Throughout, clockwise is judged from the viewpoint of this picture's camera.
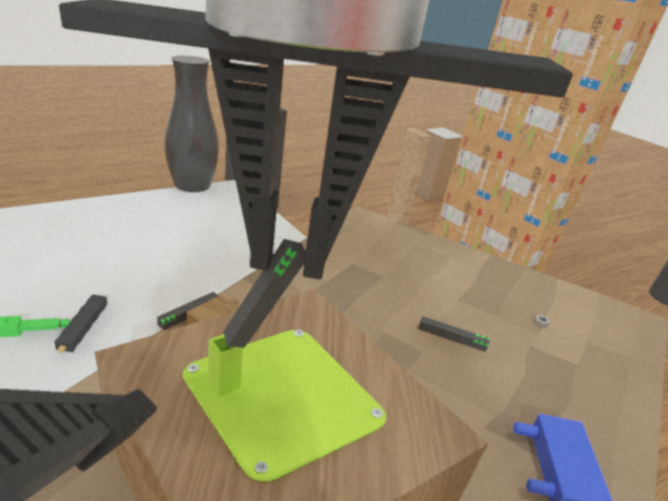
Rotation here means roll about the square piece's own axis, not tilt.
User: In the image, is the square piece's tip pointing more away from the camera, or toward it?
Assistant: away

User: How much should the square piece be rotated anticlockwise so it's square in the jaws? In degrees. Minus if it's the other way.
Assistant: -30

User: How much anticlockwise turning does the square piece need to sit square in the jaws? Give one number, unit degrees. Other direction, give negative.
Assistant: -30
